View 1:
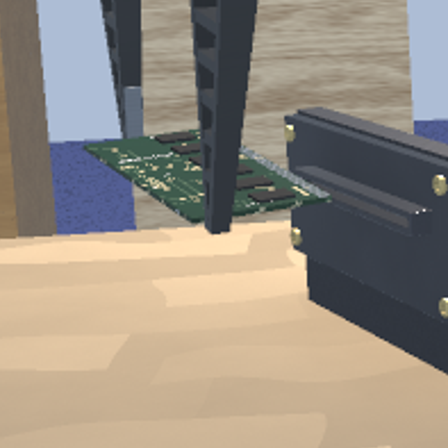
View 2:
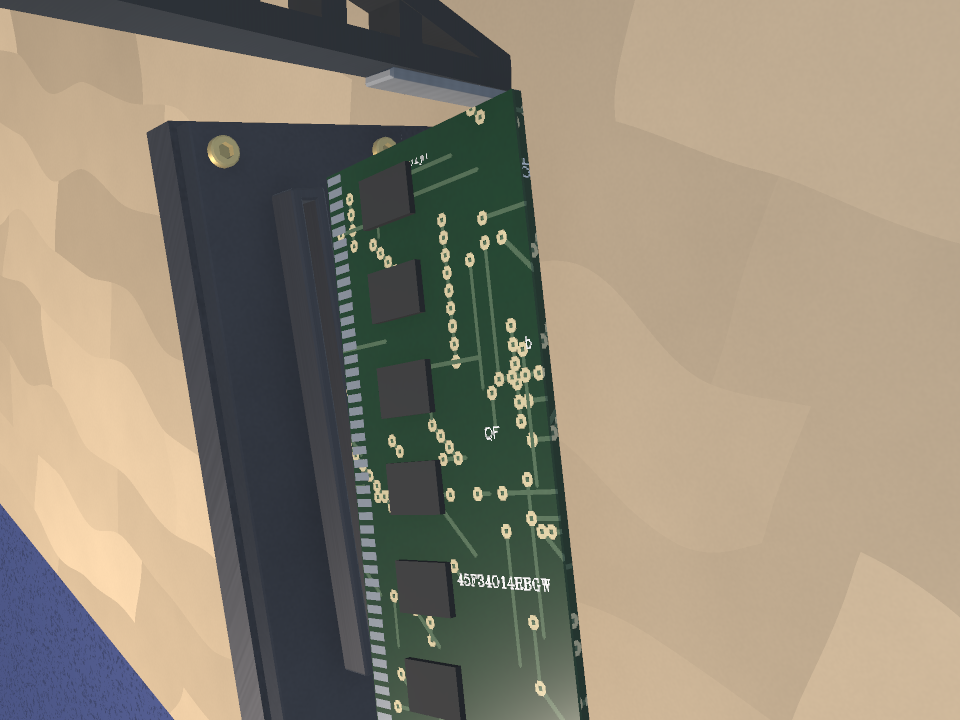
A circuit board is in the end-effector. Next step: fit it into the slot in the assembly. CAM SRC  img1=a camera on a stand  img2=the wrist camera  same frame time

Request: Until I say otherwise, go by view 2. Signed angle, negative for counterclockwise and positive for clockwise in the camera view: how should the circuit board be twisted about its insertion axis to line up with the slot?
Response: -7°
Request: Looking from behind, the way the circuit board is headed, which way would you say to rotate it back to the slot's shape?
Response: Counterclockwise.
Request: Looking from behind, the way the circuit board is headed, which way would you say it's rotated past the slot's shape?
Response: Clockwise.
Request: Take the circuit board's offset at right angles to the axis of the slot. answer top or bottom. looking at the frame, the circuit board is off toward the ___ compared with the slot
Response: bottom
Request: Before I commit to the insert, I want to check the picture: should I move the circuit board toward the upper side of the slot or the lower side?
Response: Move it toward the upper side in the picture.
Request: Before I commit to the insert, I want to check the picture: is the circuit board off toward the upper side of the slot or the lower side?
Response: It's off toward the lower side in the picture.
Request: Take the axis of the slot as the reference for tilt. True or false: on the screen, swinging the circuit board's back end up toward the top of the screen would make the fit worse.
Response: True
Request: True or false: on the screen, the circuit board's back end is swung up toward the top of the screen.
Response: True
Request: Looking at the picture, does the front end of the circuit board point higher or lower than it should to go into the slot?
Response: lower
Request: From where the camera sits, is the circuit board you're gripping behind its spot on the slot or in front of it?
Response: In front
